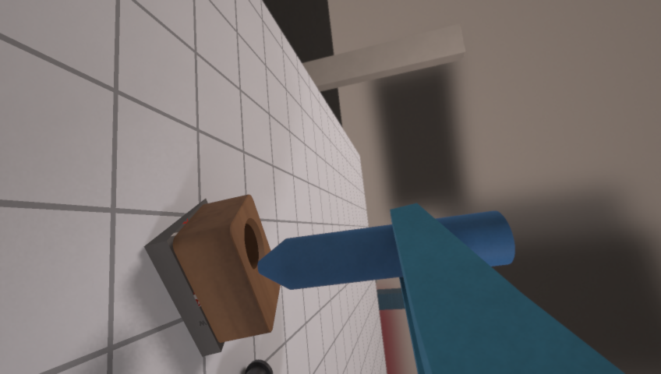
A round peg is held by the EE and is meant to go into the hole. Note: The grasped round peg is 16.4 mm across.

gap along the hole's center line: 6.7 mm
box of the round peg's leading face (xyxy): [257, 260, 262, 274]
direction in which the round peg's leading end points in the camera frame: [-0.99, 0.14, 0.08]
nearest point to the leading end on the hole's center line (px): [271, 241]
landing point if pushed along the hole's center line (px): [240, 271]
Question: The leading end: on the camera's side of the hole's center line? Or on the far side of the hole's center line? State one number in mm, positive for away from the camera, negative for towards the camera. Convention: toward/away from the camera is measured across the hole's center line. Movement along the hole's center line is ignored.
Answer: -18.8
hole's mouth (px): [255, 245]
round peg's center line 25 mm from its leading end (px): [334, 257]
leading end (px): [260, 267]
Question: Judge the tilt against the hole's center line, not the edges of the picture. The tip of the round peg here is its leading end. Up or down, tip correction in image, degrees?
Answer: Down 5°
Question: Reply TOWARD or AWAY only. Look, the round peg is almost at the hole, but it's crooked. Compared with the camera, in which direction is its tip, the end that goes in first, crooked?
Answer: AWAY
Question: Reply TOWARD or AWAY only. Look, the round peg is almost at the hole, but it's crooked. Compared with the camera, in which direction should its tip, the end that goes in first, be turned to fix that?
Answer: TOWARD
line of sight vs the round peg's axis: 70°
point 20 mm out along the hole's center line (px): [304, 234]
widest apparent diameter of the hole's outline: 46 px
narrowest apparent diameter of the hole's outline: 15 px
